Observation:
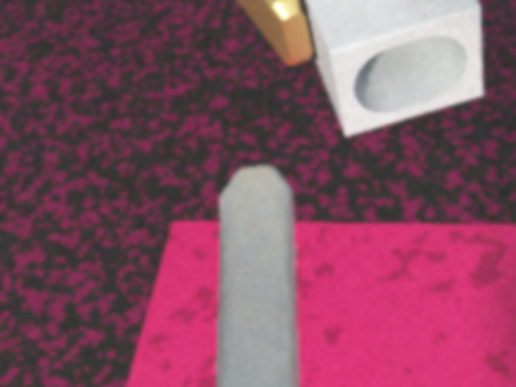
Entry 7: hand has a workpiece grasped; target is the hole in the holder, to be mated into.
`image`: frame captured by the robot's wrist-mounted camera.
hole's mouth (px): [410, 75]
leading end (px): [256, 174]
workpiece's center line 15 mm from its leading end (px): [257, 263]
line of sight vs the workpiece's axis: 51 degrees
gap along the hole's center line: 4.1 mm
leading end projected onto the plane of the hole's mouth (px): [251, 154]
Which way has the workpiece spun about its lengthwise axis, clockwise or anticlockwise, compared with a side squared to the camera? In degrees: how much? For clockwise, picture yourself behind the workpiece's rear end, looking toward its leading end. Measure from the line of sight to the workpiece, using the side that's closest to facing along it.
11 degrees anticlockwise
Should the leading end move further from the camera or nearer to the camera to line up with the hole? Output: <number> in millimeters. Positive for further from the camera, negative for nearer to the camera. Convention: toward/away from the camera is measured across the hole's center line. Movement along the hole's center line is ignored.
-3.0
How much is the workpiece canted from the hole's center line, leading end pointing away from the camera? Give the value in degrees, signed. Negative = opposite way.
-3
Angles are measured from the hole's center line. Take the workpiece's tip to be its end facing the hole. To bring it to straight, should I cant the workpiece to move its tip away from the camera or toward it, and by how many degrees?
Tip away from the camera, 3°
